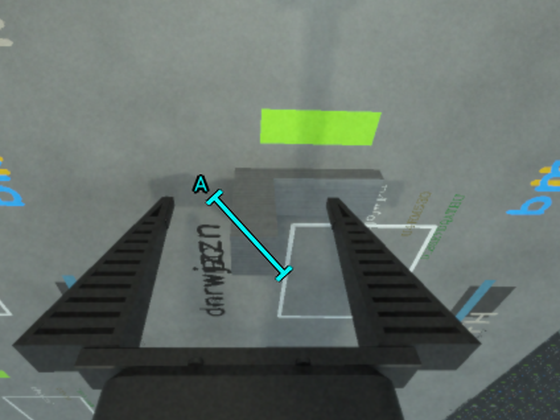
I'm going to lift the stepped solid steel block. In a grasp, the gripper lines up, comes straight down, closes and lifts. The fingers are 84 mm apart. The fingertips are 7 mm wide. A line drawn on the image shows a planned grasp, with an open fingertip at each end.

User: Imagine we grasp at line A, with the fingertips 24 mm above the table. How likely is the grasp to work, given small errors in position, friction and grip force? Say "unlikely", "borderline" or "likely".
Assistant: unlikely
